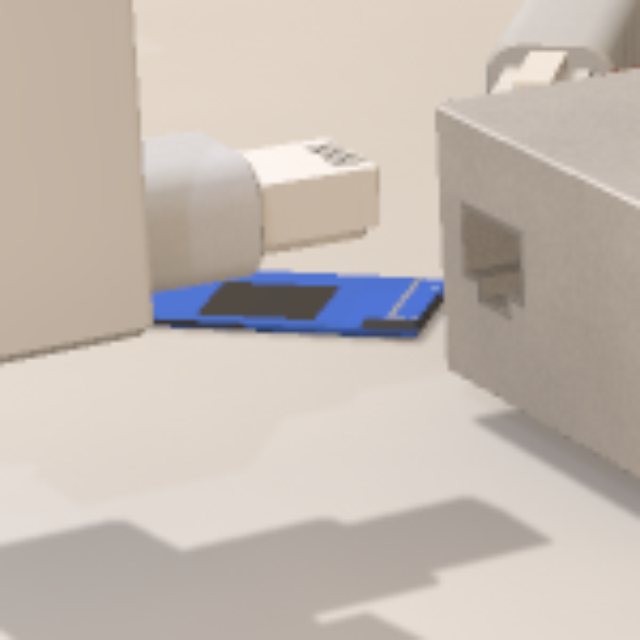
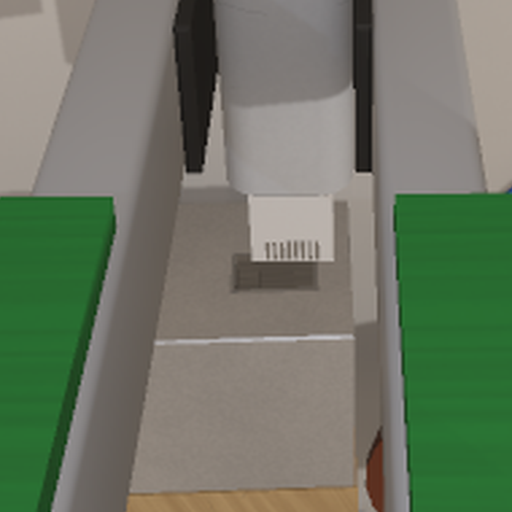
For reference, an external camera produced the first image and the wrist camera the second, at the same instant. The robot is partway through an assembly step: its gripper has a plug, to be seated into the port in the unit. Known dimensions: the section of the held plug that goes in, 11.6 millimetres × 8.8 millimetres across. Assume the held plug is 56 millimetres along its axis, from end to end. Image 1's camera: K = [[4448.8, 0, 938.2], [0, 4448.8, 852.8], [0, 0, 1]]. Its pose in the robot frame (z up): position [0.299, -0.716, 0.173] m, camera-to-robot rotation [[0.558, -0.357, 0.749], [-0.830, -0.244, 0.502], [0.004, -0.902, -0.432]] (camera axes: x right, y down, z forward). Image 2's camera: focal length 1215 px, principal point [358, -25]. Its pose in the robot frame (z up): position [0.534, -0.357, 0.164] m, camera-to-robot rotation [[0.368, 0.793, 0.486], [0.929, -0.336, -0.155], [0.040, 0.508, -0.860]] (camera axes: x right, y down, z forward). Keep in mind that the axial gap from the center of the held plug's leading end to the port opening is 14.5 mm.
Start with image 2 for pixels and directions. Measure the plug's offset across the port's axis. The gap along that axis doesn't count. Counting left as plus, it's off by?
-3.0 mm
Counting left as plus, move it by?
3.0 mm
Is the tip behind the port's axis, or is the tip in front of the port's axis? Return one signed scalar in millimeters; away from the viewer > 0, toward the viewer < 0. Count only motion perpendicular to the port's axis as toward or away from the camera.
-9.9
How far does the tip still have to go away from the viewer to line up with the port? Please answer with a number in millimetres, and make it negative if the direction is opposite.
+9.9
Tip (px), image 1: [355, 181]
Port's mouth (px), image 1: [492, 253]
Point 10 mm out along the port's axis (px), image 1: [411, 269]
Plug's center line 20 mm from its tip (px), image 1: [185, 209]
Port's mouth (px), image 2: [274, 271]
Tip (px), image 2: [293, 245]
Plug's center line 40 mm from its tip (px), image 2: [284, 16]
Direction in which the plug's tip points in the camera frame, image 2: [0.00, 0.85, 0.52]
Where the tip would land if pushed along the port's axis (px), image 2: [296, 317]
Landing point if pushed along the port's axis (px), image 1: [473, 159]
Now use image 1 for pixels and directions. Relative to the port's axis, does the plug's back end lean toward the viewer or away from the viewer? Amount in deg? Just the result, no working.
0°
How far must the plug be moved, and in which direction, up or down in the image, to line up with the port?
10.4 mm down
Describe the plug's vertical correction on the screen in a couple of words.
Move it down
